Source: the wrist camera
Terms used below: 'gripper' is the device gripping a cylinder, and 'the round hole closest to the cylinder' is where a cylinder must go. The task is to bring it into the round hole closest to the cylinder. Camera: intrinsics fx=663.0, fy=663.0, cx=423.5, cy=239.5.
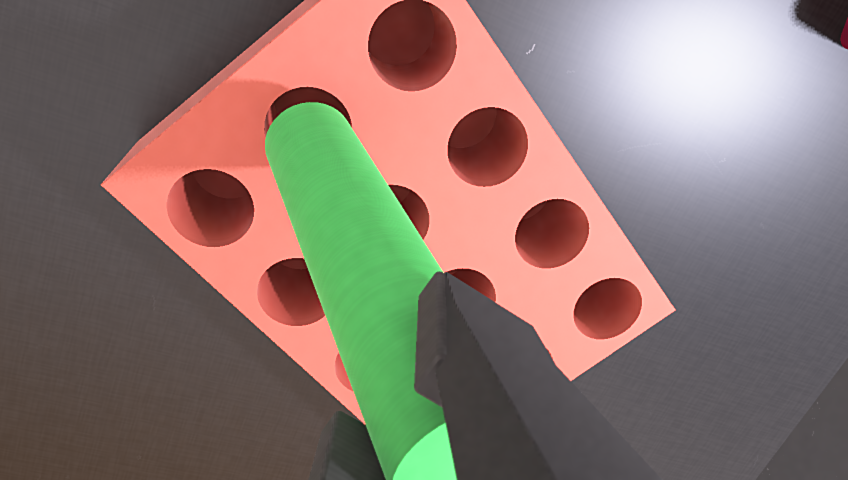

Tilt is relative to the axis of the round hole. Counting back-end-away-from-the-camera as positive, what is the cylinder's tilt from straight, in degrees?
8.3 degrees
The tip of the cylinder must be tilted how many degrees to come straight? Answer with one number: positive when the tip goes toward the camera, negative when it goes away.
-8.3°
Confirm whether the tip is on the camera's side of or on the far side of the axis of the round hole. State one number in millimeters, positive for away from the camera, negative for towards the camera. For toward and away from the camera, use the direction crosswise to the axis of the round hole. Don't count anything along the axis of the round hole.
+0.3
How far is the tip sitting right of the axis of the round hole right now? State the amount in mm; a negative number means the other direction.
+0.5
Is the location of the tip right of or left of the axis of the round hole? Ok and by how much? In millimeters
0.5 mm right
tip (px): (309, 143)
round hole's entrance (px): (308, 130)
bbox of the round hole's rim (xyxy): [264, 86, 352, 171]
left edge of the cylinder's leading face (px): (264, 145)
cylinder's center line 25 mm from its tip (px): (328, 181)
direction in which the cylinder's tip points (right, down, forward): [-0.35, -0.54, 0.76]
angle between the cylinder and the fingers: 26.8°
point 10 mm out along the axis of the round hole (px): (308, 138)
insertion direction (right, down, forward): [-0.14, -0.42, 0.90]
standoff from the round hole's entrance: 14.6 mm
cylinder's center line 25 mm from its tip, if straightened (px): (308, 169)
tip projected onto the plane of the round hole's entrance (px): (310, 131)
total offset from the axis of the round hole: 0.6 mm
